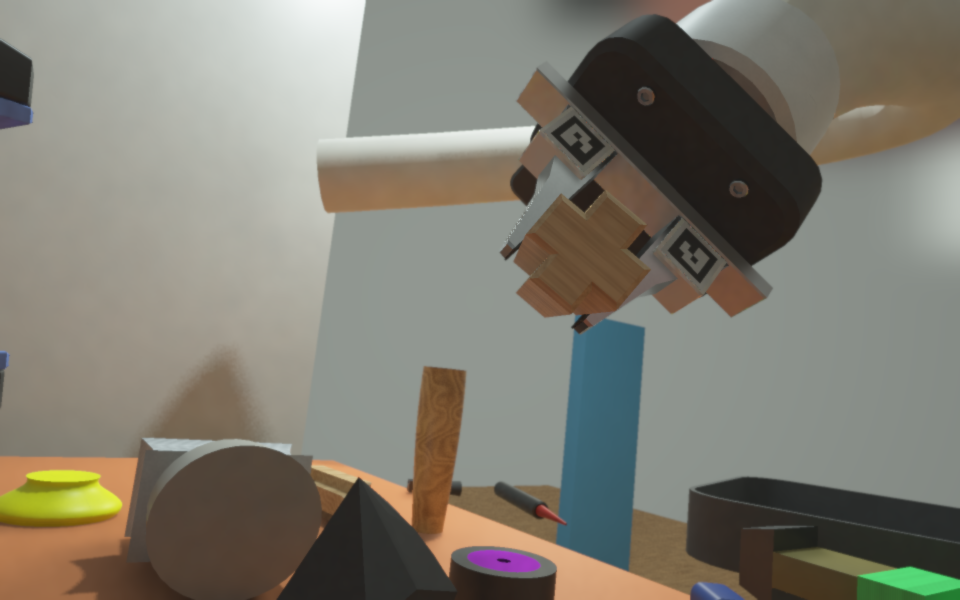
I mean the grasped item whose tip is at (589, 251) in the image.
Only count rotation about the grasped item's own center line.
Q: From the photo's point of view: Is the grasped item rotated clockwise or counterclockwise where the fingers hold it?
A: counterclockwise

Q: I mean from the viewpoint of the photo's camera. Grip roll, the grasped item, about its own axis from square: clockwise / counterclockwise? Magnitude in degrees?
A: 5 deg counterclockwise

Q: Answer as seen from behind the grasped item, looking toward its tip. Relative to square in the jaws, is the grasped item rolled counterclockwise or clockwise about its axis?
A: clockwise

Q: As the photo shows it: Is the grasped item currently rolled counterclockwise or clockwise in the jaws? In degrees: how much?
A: 5 deg counterclockwise

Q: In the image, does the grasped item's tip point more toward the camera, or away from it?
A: toward
